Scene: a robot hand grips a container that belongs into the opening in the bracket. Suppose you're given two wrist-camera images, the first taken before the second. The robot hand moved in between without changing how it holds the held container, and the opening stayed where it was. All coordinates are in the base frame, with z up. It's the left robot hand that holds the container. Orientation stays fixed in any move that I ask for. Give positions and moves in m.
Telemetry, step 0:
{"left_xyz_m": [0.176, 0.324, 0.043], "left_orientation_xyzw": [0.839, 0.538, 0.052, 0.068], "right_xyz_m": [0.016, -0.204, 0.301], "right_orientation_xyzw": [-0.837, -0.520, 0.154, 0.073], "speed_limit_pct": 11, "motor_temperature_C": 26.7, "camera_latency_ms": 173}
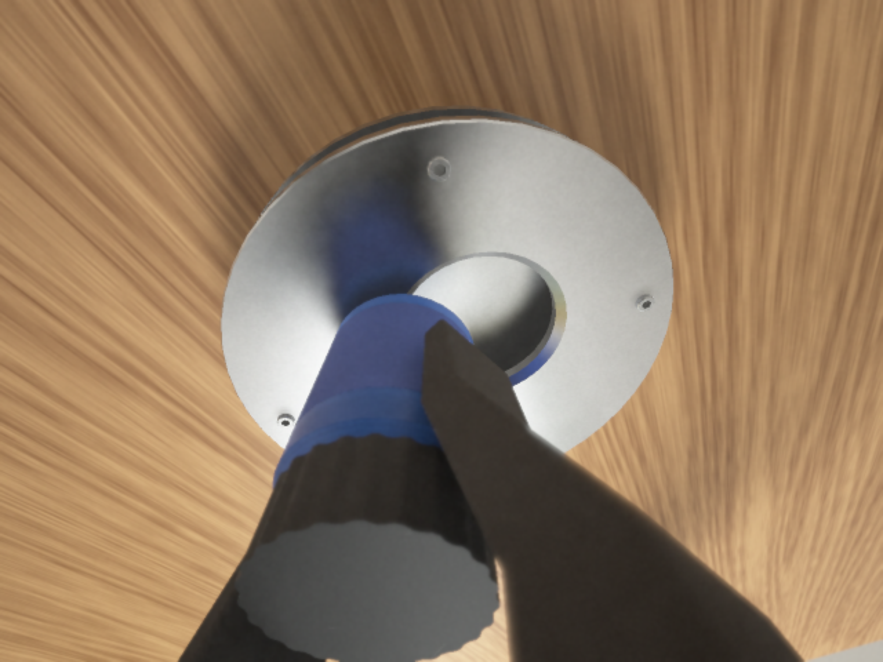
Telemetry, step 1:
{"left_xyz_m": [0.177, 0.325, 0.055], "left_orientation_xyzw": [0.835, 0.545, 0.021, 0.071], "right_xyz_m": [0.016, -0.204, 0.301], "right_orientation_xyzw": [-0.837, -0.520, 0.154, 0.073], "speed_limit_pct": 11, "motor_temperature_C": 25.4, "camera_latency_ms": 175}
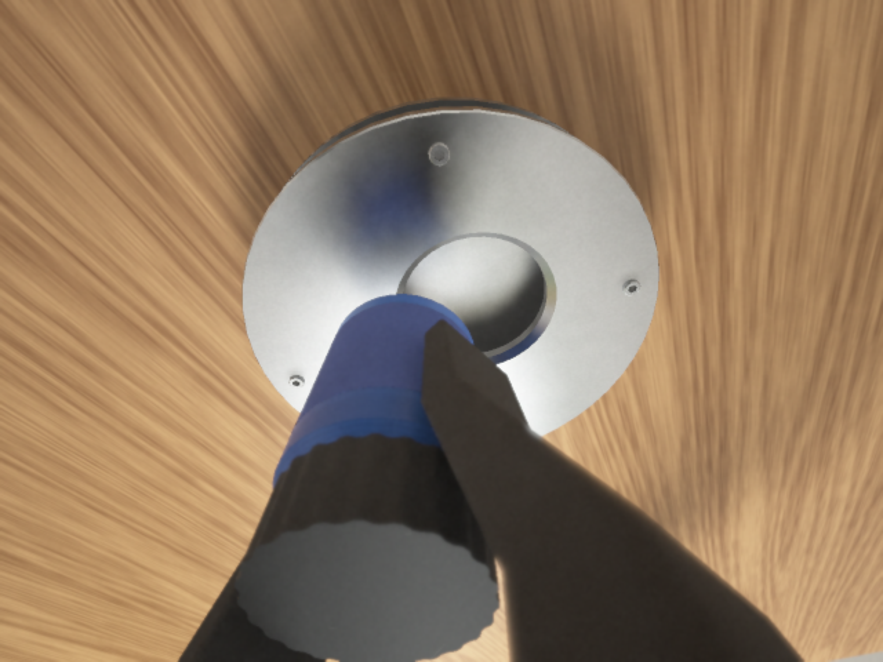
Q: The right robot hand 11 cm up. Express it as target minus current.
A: [0.000, 0.000, 0.110]
